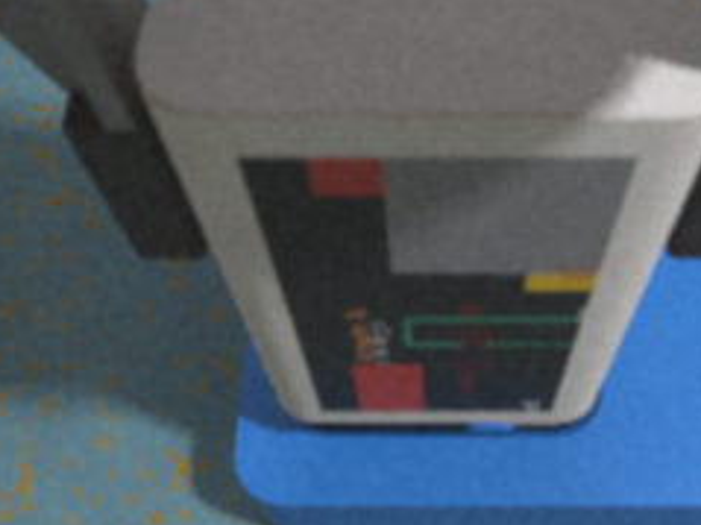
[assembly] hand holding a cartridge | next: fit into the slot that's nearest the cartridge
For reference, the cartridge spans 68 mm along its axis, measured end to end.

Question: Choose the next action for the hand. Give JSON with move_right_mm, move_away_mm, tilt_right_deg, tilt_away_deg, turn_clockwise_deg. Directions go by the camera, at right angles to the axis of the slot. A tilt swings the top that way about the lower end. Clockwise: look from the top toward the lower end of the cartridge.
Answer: {"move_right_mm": 0.7, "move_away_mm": 4.9, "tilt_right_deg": 0, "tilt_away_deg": 0, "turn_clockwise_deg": 0}
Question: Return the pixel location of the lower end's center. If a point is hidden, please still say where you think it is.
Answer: (436, 377)
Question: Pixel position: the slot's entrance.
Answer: (440, 379)
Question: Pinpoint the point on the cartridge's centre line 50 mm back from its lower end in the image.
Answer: (436, 177)
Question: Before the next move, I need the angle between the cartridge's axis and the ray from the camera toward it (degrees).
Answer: 25°
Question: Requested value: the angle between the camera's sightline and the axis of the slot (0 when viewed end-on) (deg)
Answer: 25°
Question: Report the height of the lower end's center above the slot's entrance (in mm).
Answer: 11 mm
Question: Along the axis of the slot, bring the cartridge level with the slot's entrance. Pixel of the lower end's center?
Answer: (436, 404)
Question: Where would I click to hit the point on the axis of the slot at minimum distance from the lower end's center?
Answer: (441, 351)
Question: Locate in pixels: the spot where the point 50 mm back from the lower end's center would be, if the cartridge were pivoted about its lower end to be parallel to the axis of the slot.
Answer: (436, 176)
